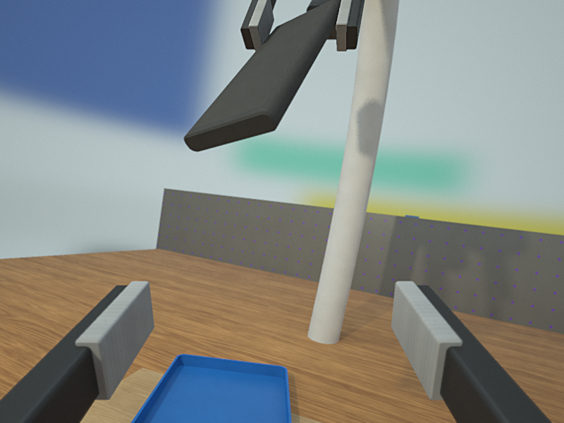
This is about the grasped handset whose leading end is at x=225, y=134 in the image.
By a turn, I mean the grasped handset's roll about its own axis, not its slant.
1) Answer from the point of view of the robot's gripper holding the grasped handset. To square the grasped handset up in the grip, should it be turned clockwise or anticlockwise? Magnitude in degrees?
anticlockwise, 22.2°
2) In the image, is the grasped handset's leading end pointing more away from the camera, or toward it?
toward
